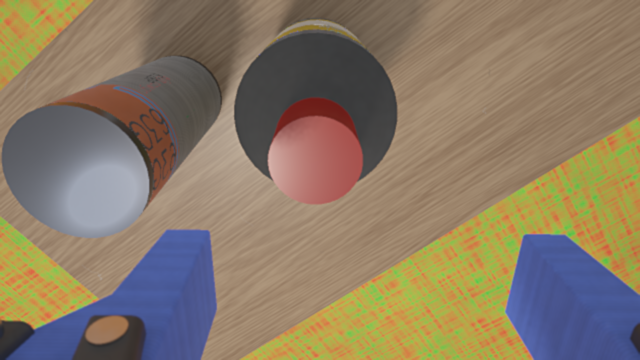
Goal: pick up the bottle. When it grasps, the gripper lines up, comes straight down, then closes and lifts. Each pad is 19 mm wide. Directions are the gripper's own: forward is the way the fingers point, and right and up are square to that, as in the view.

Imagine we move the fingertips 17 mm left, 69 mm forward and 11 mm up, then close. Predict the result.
It's held firmly, and lifts cleanly.

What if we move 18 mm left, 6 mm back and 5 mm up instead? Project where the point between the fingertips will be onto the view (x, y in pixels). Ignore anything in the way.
[265, 271]

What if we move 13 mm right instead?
[429, 274]

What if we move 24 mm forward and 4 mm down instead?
[355, 231]

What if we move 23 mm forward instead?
[354, 216]
